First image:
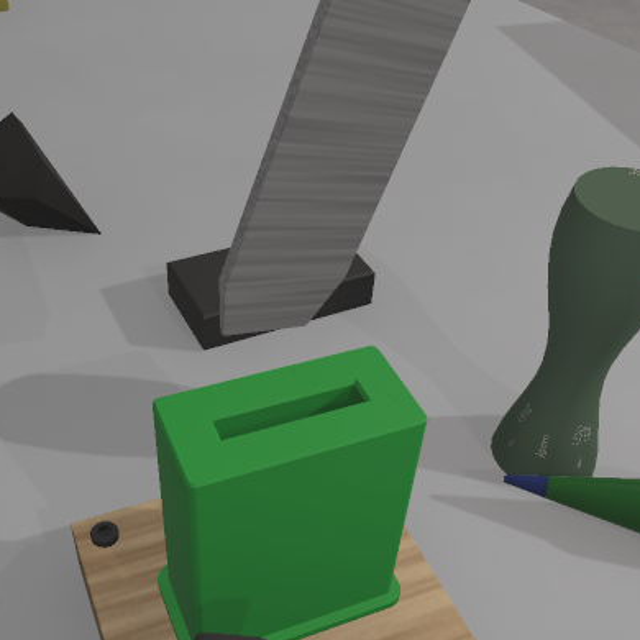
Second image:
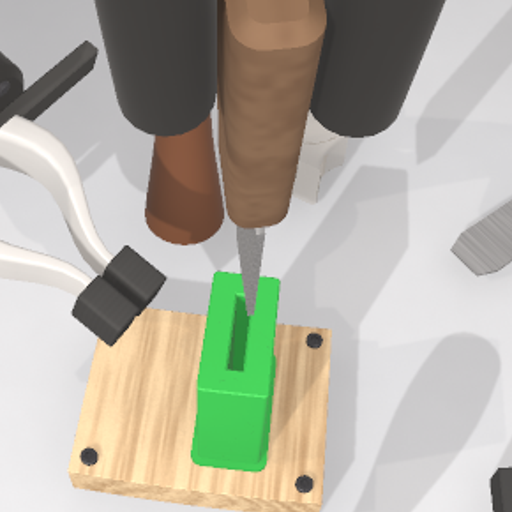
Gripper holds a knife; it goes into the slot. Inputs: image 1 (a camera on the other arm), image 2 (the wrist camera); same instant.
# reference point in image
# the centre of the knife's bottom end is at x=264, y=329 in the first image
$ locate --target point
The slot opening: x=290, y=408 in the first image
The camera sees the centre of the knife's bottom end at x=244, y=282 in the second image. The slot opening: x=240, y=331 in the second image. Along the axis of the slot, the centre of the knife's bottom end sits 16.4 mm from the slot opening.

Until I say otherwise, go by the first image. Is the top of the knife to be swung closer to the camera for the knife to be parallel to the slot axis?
yes
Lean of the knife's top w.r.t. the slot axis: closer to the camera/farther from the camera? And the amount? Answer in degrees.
farther, 9°
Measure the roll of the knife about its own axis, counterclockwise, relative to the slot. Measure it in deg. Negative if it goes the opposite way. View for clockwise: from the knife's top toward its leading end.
14
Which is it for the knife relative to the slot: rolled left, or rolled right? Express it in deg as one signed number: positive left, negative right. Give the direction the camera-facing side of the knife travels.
-14
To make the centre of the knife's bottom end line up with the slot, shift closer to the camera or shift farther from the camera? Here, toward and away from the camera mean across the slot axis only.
farther
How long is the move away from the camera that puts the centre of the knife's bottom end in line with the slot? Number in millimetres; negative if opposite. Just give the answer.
2
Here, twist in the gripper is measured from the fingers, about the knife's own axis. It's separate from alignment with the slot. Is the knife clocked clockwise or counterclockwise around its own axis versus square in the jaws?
counterclockwise
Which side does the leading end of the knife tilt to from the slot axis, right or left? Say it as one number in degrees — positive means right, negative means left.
-18
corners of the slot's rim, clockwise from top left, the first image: x=211, y=418, x=354, y=381, x=366, y=399, x=221, y=437
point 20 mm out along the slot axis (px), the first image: x=297, y=300
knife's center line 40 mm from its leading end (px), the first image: x=389, y=26
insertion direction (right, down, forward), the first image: [-0.05, 0.72, 0.70]
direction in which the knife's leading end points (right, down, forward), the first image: [-0.35, 0.77, 0.54]
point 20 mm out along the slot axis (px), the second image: x=243, y=289
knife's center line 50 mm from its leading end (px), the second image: x=249, y=220
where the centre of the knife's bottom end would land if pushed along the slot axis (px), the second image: x=241, y=316
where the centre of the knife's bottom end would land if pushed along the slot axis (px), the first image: x=262, y=416
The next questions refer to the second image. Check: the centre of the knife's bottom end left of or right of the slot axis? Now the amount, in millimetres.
0 mm
